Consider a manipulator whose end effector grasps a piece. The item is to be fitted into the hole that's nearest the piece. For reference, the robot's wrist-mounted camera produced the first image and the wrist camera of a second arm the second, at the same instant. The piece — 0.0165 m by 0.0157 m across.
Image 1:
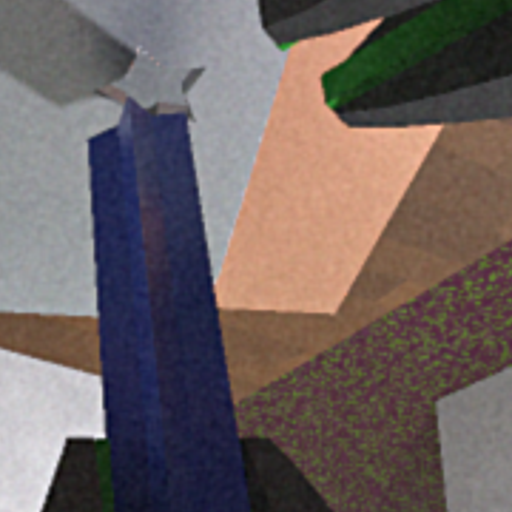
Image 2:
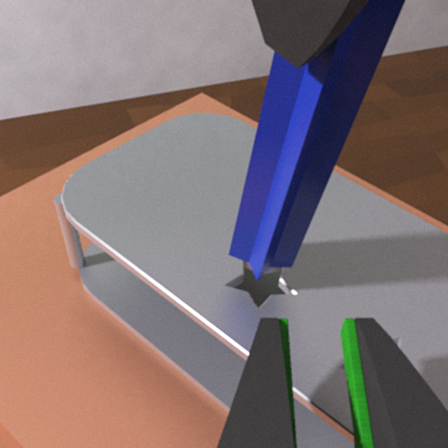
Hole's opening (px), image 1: [151, 93]
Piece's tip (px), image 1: [139, 139]
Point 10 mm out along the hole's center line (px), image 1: [150, 140]
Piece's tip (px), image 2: [261, 252]
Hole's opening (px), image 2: [261, 280]
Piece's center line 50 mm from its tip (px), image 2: [313, 91]
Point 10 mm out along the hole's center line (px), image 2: [265, 253]
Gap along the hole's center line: 0.008 m
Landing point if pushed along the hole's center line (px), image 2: [258, 273]
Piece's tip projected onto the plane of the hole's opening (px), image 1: [140, 103]
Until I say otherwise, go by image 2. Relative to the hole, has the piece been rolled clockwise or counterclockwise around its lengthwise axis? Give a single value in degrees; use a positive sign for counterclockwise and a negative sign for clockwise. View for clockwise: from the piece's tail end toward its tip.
-1
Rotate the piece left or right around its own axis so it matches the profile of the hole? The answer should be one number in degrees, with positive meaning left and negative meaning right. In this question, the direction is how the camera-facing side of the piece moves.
-1
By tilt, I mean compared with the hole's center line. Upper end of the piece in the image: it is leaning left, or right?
right
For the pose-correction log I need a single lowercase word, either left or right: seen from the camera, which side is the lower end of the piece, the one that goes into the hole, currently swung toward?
left
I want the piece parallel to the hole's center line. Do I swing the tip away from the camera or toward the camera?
Toward
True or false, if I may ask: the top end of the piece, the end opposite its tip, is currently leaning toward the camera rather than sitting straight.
True
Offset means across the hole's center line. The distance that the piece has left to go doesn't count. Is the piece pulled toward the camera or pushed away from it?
pushed
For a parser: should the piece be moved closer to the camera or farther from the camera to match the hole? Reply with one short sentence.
It should be moved closer to the camera.
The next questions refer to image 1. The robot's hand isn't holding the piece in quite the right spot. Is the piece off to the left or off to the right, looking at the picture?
It's off to the left.
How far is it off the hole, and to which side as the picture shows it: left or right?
2 mm to the left
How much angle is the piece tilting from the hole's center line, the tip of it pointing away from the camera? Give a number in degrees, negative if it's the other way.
+11
